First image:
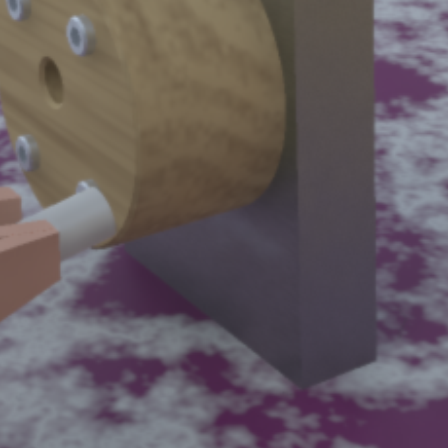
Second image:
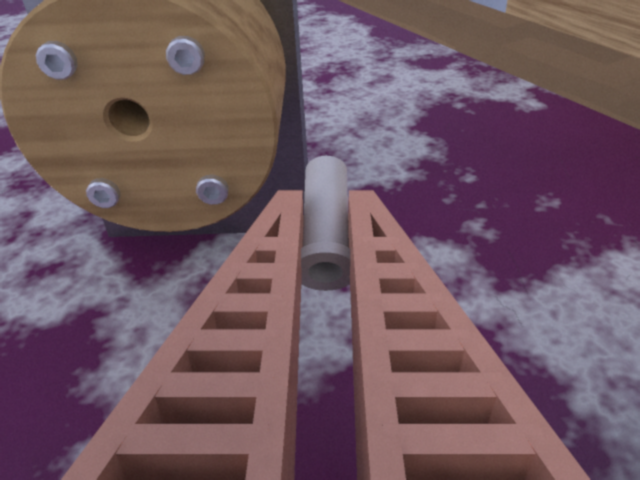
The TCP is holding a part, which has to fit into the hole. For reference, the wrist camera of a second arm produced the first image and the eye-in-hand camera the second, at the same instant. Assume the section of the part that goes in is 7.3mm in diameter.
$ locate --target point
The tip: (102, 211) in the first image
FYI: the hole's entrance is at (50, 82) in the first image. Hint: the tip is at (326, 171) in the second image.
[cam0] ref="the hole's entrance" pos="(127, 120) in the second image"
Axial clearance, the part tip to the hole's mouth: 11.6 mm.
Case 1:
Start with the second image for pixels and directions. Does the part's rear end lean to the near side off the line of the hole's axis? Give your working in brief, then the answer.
Tip at (326, 171)
20 mm back along its center line: (325, 262)
If it were straight, that would be at (326, 245)
The difference has a component of 18.9 px to the far side
At about 5.22 px/mm, that's 18.9 / 5.22 = 3.6 mm
Its rear end leans asin(3.6 / 20) = 10° that way, so its tip points to the near side
=> no
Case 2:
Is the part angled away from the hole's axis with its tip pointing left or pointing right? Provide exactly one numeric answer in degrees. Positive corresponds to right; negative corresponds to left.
-3
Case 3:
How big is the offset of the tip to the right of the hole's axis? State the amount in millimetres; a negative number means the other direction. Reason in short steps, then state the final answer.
Tip at (326, 171), hole at (127, 120)
Gap along the axis ≈ 11.6 mm
Pushed straight in, it lands at (326, 138)
Its miss has a component of 196.3 px right
Scale that way ≈ 5.43 px/mm
Offset = 196.3 / 5.43 = 36.2 mm
=> 36.2
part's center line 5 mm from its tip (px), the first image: (71, 226)
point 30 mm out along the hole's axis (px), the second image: (73, 218)
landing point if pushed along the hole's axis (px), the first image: (171, 191)
